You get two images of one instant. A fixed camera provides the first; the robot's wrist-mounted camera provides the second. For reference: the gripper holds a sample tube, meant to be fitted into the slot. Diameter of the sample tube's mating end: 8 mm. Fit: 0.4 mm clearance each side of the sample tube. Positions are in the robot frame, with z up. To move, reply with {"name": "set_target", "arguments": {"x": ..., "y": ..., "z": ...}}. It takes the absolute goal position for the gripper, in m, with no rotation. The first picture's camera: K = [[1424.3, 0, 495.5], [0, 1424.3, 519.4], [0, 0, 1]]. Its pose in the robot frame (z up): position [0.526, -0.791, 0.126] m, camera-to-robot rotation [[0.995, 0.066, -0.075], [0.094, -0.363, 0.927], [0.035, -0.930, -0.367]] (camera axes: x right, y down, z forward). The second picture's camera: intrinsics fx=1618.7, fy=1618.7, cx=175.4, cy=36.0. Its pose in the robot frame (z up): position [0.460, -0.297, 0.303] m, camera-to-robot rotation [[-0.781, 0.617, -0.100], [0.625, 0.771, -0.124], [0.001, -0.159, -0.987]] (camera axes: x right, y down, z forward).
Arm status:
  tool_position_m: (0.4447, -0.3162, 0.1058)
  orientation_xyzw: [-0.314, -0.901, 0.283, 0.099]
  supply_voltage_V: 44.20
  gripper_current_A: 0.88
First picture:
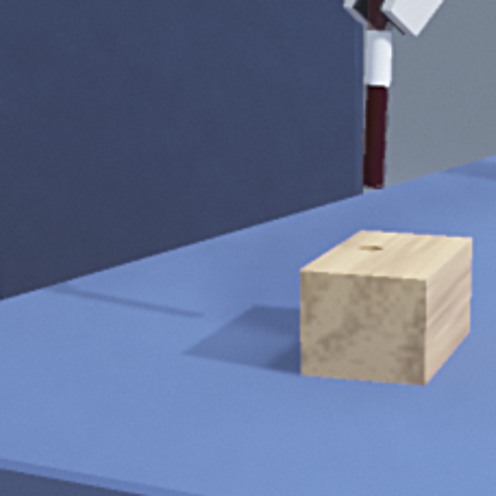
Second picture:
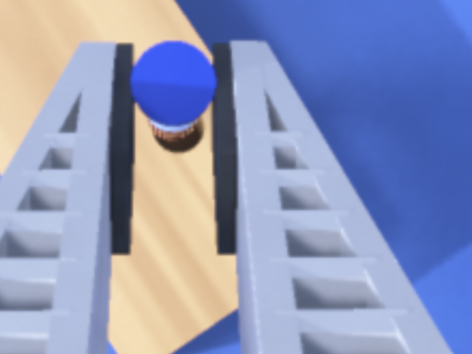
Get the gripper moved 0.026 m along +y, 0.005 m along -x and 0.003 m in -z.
{"name": "set_target", "arguments": {"x": 0.4397, "y": -0.2902, "z": 0.1028}}
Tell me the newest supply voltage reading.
44.20 V
